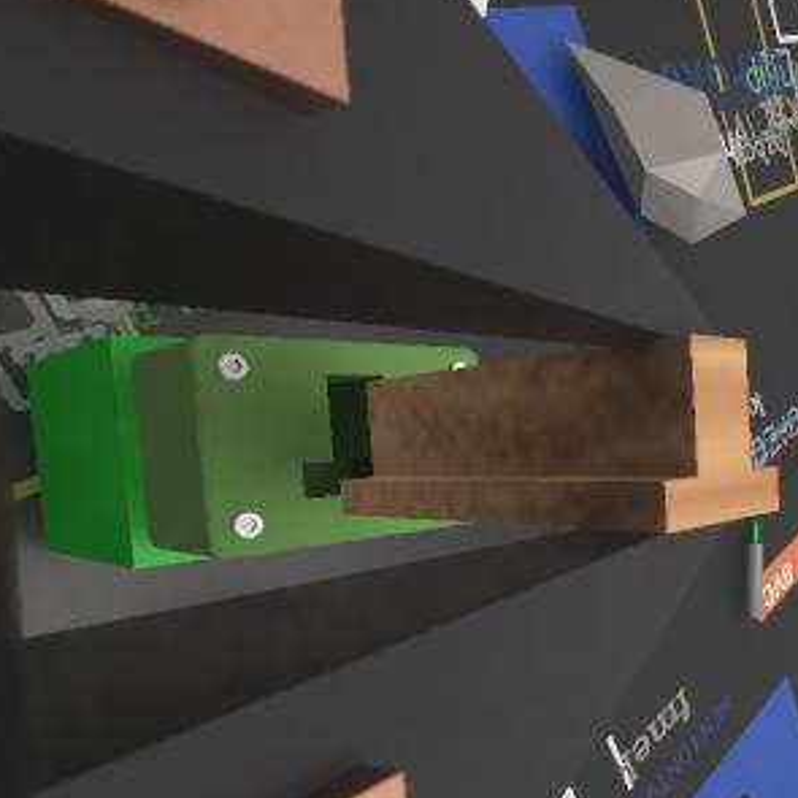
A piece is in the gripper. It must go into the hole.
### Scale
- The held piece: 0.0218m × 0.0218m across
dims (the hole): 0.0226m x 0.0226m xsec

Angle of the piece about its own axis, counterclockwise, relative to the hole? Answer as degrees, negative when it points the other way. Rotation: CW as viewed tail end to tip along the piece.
0

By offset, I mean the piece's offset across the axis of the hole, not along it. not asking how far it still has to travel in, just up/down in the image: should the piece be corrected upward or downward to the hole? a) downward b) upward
b

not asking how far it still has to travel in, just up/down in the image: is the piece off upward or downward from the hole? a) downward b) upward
a

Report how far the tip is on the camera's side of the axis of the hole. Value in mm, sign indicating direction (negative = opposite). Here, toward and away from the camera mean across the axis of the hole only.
3
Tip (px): [400, 445]
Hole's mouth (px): [361, 434]
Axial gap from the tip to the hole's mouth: 19 mm
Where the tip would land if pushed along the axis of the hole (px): [346, 447]
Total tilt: 0°
